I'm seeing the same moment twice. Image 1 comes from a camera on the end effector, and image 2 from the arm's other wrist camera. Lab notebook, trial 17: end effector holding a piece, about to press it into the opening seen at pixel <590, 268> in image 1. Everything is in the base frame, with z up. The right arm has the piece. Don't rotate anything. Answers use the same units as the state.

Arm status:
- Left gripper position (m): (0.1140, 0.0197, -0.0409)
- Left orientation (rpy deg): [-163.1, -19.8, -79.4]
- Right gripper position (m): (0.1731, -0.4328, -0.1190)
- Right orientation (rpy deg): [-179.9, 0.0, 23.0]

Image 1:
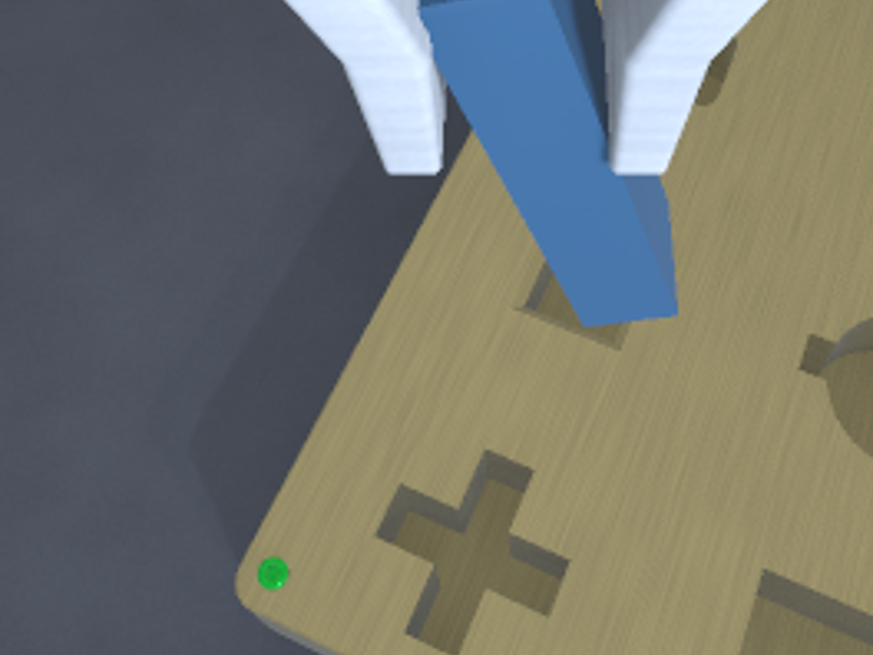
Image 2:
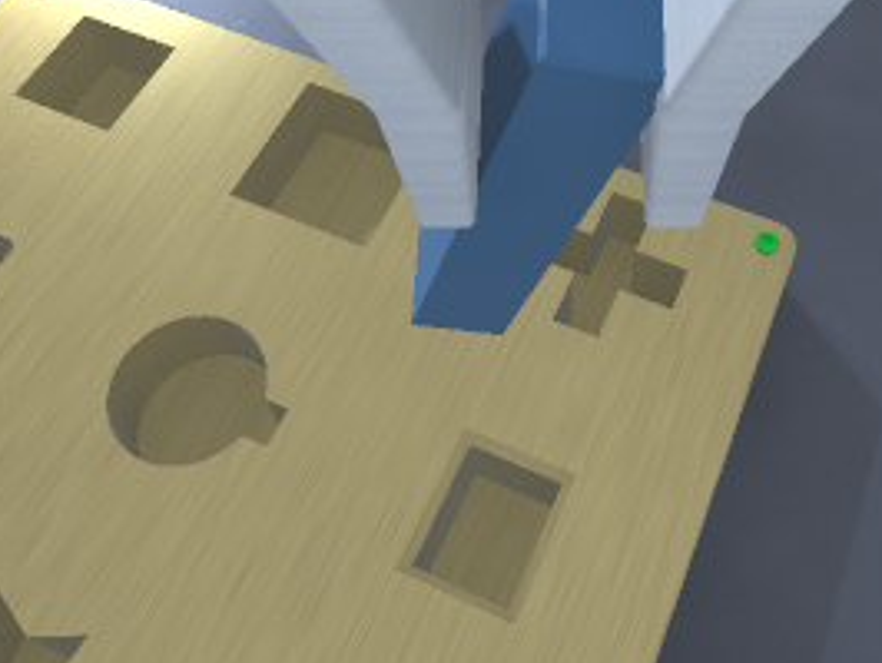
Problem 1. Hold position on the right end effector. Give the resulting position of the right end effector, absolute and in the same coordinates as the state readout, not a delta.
(0.1731, -0.4328, -0.1190)

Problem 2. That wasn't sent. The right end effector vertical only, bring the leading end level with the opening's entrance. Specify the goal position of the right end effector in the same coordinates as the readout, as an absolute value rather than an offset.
(0.1731, -0.4328, -0.1629)
